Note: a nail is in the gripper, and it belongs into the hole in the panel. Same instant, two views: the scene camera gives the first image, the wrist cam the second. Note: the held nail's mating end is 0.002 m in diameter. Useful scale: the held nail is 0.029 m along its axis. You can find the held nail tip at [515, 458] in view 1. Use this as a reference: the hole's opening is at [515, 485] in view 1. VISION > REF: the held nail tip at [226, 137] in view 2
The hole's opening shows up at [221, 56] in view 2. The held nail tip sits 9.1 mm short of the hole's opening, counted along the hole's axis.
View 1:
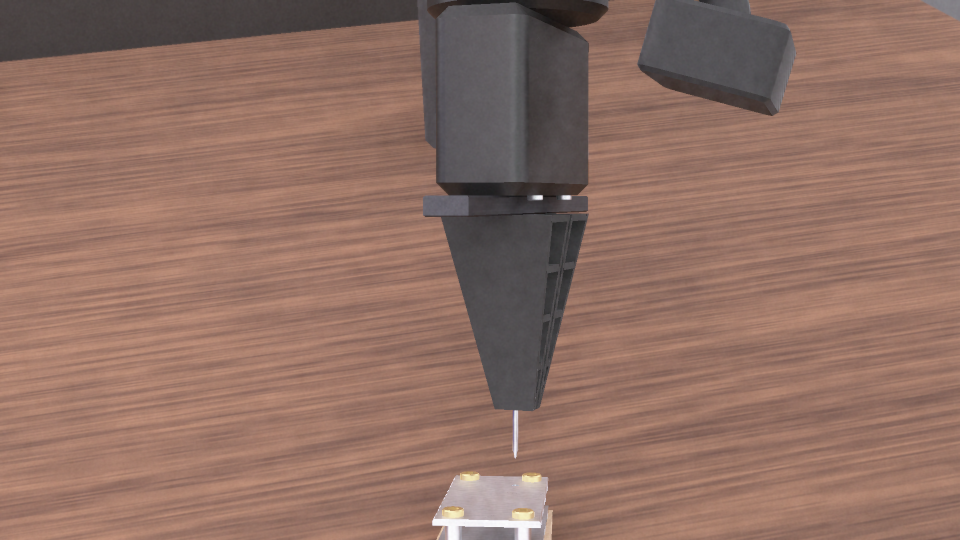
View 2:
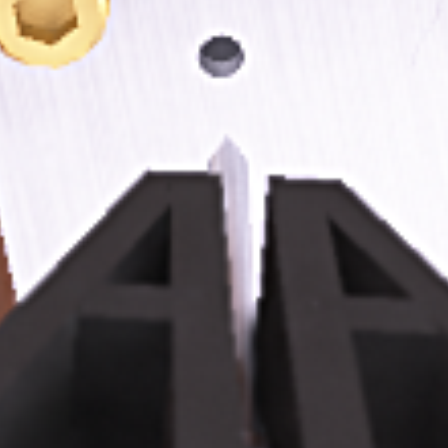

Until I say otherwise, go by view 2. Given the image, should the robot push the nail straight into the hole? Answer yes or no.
Yes. It's lined up and straight, so push it straight in.
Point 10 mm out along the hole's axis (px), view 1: [515, 455]
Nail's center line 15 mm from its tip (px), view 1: [515, 413]
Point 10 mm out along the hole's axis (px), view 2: [223, 146]
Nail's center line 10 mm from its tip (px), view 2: [230, 242]
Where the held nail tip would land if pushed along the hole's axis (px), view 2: [224, 56]
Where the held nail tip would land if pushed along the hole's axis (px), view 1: [515, 485]
